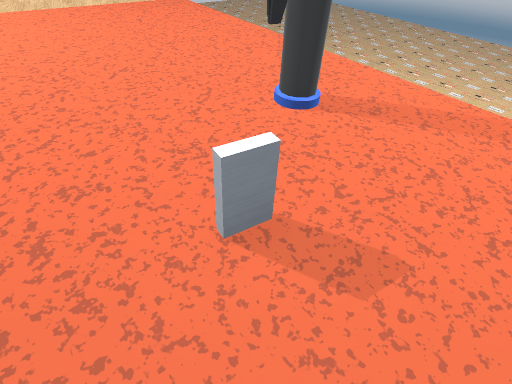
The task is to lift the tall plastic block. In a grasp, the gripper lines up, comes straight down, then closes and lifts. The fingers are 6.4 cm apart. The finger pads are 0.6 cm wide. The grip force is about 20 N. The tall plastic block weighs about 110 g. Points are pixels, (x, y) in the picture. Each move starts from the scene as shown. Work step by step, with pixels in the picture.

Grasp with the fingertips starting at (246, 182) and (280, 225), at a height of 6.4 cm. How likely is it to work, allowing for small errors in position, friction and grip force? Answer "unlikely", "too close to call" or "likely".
Way in: a finger hits the tall plastic block at (248, 144).
Answer: unlikely

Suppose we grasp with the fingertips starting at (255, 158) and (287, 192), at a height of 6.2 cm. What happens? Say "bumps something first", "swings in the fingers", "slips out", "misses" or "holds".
Way in: clear.
The fingers overlap it by 4.5 cm from their tips.
Width at the pads: 1.7 cm
Once gripped, the pads press on it head-on.
Weight: about 110 g
Center of mass: (245, 187), 3.0 cm horizontally from the middle of where it's gripped
The pads can hold that.
Answer: holds

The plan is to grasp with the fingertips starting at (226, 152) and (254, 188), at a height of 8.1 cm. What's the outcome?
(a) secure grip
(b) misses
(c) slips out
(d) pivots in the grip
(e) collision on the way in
Way in: clear.
The fingers overlap it by 2.6 cm from their tips.
Width at the pads: 1.8 cm
Once gripped, the pads press on it head-on.
Weight: about 110 g
Center of mass: (245, 187), 0.9 cm horizontally from the middle of where it's gripped
The pads can hold that.
Answer: a
